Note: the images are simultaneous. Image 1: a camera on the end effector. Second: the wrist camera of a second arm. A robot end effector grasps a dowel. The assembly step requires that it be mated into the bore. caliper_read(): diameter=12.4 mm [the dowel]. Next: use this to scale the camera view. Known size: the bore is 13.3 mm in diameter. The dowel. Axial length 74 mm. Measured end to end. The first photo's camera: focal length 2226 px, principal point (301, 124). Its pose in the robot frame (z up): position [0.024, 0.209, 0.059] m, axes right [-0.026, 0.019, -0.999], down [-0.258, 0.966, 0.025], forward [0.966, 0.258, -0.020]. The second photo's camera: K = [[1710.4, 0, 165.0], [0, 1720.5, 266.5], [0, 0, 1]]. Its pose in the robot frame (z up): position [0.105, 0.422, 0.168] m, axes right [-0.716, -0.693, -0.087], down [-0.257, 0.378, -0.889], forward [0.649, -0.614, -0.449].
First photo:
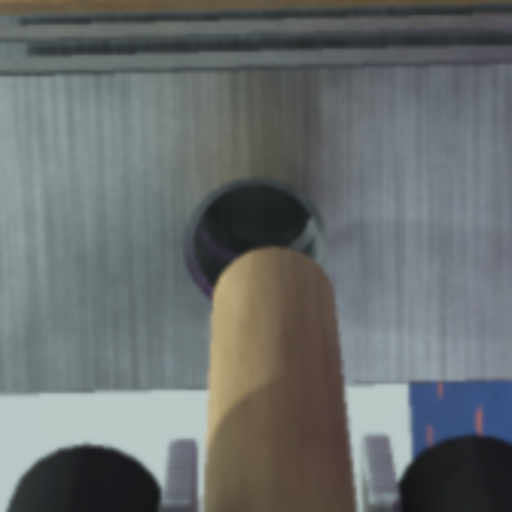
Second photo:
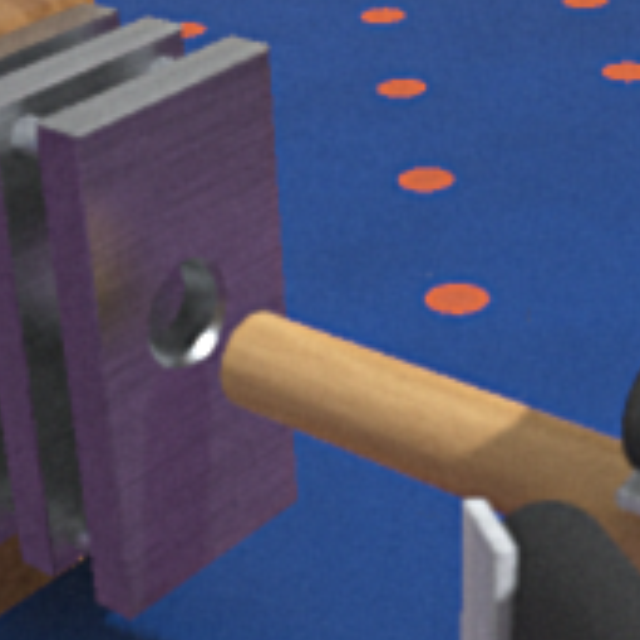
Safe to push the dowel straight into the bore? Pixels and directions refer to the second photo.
No. Move the dowel 3 mm up in the image. Then push it straight in.
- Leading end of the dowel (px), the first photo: (274, 305)
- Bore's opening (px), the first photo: (256, 246)
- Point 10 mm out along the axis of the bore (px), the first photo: (256, 277)
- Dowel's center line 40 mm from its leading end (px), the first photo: (279, 467)
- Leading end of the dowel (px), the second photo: (253, 359)
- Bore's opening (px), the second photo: (188, 312)
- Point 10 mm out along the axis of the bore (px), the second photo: (244, 334)
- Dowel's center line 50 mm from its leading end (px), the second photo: (596, 492)
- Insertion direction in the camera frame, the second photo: [-0.72, -0.26, 0.65]
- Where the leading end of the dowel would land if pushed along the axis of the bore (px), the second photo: (179, 330)
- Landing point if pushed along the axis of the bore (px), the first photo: (272, 264)
